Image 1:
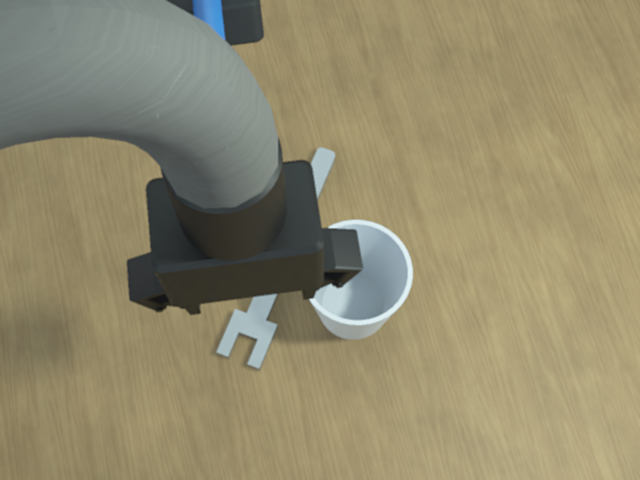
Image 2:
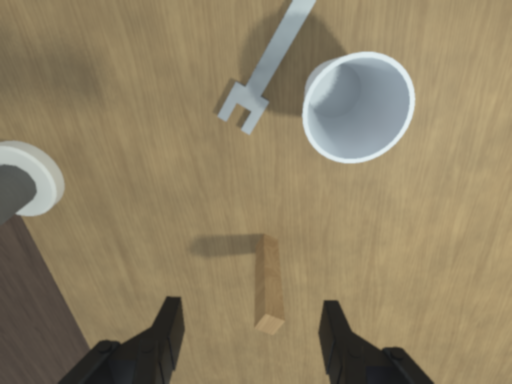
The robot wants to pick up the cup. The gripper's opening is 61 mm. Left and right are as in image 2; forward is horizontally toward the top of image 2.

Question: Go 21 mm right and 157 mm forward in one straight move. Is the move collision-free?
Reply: Yes
